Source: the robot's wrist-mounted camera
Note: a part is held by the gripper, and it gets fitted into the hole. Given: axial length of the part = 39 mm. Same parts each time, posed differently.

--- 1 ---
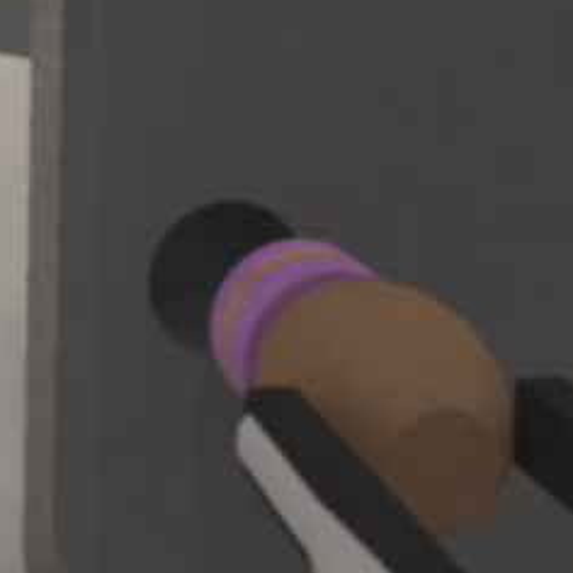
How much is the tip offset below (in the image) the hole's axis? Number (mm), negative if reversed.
+0.1

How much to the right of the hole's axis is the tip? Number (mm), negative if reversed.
+2.8

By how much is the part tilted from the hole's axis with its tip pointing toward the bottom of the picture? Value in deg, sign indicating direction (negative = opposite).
+0.5

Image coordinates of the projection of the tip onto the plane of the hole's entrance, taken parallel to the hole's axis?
(250, 280)

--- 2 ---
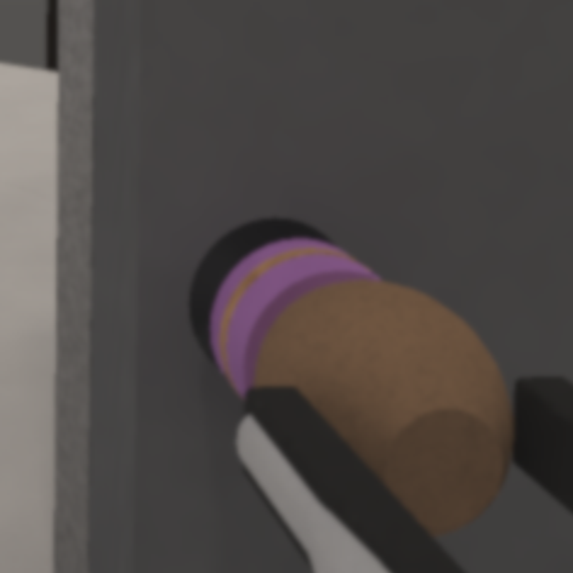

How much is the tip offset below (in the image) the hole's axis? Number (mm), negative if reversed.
+0.1

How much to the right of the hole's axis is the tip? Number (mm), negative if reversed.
0.0

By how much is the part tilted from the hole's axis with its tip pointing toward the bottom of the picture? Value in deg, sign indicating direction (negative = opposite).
0.0

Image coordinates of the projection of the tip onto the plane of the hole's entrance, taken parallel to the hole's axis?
(272, 302)

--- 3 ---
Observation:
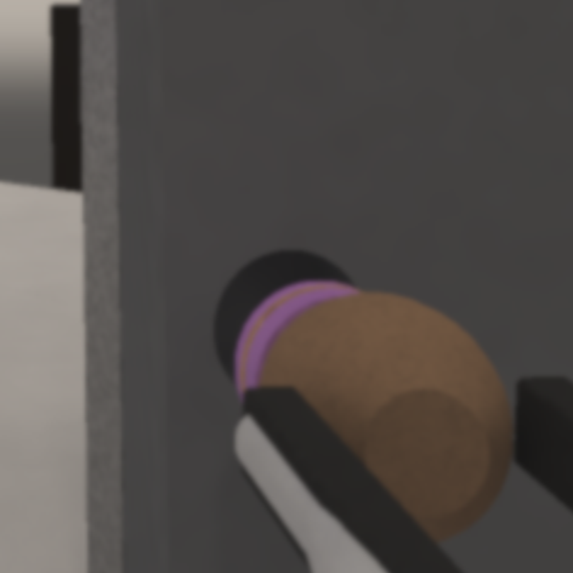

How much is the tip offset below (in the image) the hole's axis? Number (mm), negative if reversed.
+0.1

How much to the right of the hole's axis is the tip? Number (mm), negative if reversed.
-2.7

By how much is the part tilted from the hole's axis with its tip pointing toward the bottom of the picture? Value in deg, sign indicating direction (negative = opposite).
+4.6

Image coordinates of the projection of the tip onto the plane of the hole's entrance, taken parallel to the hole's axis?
(269, 331)

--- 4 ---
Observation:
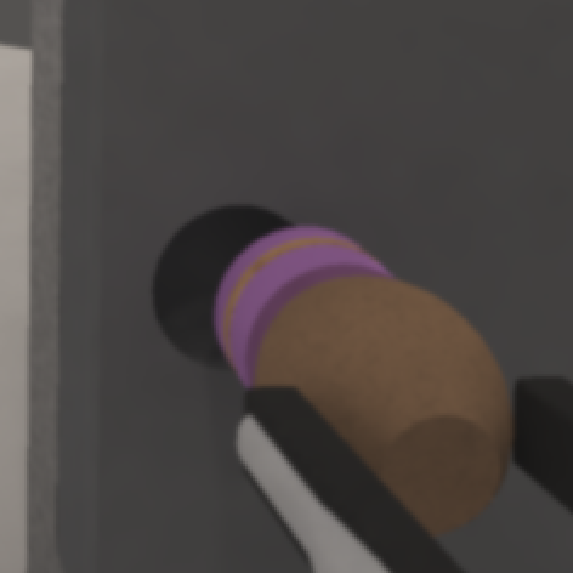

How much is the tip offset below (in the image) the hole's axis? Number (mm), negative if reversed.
-0.2

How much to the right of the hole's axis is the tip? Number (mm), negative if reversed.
+5.0

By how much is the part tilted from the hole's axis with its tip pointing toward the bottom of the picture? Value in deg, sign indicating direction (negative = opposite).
-2.5

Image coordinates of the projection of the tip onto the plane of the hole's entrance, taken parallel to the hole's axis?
(277, 285)

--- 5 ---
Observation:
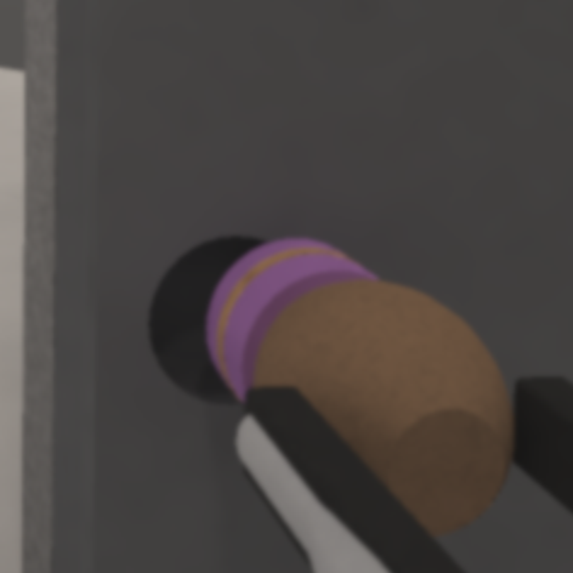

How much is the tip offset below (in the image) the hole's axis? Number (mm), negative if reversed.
-1.4

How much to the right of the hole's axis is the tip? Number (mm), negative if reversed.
+4.7

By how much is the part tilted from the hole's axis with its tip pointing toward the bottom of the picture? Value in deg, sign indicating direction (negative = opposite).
-0.1

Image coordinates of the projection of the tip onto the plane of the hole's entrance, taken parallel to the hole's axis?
(273, 307)

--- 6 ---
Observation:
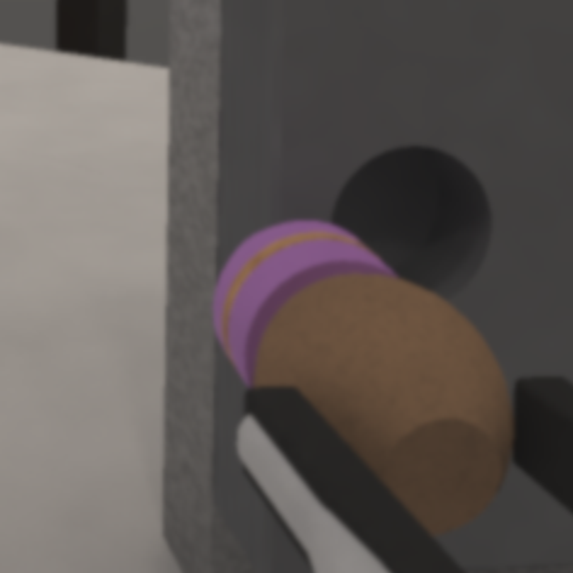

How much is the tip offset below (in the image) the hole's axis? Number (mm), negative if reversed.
+5.1

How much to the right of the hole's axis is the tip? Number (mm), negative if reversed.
-16.7

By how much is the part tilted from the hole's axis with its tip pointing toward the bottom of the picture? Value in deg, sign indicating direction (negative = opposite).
-5.1

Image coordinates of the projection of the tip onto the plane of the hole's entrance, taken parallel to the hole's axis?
(272, 275)

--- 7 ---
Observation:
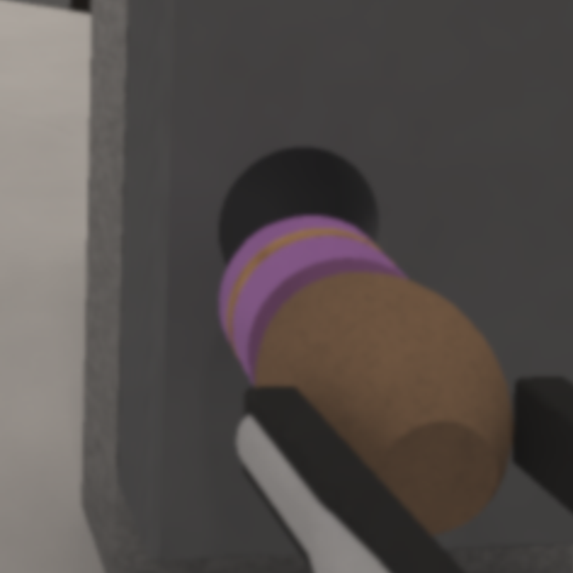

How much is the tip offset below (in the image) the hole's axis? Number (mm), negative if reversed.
+3.2

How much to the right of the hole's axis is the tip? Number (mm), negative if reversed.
-3.8

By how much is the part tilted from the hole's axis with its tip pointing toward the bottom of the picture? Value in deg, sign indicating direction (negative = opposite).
-3.8

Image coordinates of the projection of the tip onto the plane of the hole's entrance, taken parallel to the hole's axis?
(266, 253)

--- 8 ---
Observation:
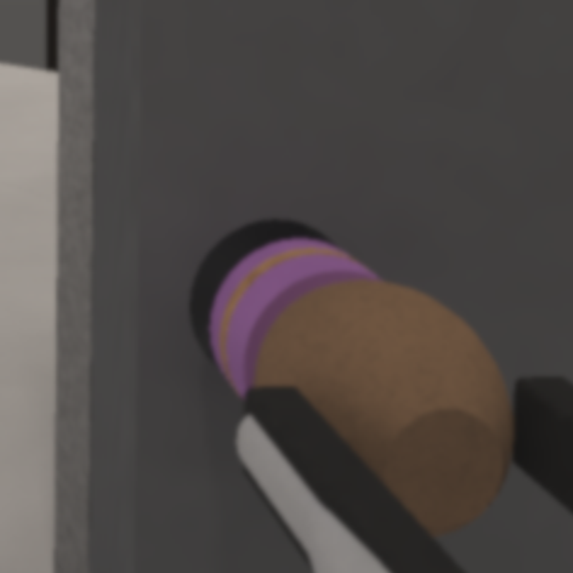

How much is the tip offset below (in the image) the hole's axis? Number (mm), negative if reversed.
0.0

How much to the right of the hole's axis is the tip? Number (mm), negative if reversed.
0.0

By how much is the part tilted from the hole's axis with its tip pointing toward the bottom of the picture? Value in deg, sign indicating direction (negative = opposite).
0.0

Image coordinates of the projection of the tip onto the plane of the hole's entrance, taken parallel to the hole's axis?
(272, 302)
